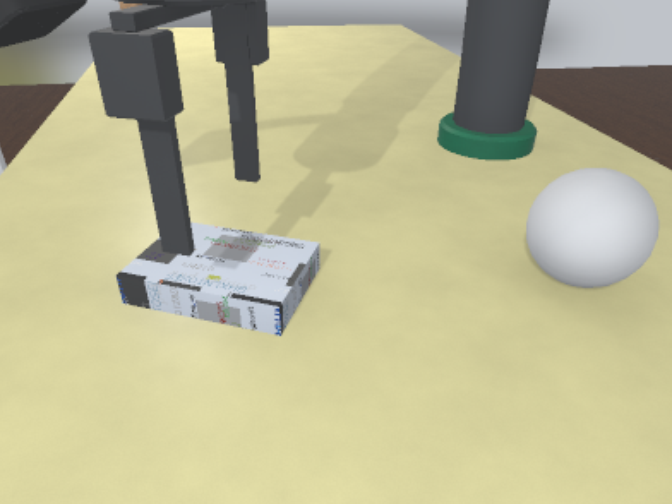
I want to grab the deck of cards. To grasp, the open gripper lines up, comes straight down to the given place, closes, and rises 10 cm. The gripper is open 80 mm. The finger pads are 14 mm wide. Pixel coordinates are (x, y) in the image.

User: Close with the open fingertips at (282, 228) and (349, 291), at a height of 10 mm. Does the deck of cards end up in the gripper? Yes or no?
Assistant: No
